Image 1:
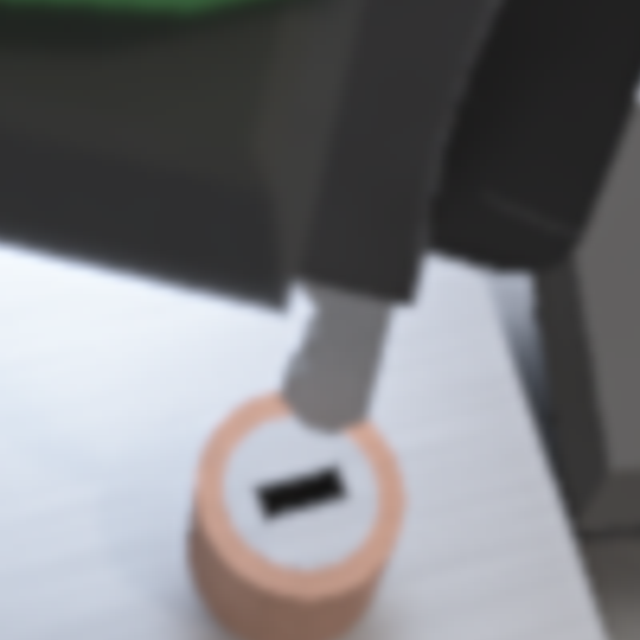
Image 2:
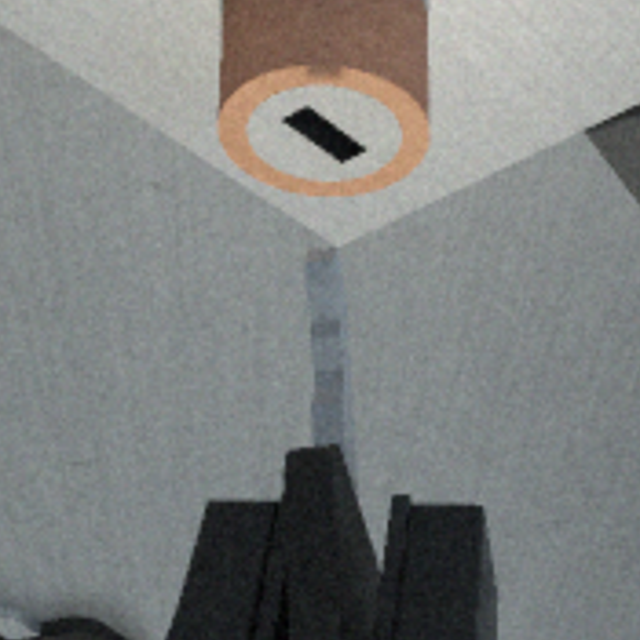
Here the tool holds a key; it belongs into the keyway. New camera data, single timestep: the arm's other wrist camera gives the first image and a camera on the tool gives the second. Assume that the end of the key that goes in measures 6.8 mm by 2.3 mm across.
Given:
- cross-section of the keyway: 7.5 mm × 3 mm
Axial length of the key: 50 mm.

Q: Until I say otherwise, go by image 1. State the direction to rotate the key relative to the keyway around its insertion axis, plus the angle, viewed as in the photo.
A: counterclockwise, 32.3°
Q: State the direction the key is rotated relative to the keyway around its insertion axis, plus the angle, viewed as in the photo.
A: clockwise, 32.3°
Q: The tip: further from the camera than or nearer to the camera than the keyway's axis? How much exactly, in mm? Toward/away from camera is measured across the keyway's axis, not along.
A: 0.1 mm further
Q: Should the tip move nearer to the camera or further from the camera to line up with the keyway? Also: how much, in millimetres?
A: 0.1 mm nearer
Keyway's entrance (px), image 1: x=301, y=493
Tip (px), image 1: x=321, y=418
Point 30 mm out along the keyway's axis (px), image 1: x=357, y=287
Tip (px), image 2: x=324, y=256
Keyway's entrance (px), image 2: x=324, y=134
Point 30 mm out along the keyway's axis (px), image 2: x=322, y=448
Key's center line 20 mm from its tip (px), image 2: x=335, y=468
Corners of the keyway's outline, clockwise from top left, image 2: x=280, y=119, x=307, y=104, x=368, y=149, x=341, y=163
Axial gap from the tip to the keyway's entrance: 12.3 mm
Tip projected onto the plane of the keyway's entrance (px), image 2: x=325, y=134
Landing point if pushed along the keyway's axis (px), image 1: x=301, y=492
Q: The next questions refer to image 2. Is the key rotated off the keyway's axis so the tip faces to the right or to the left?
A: Left
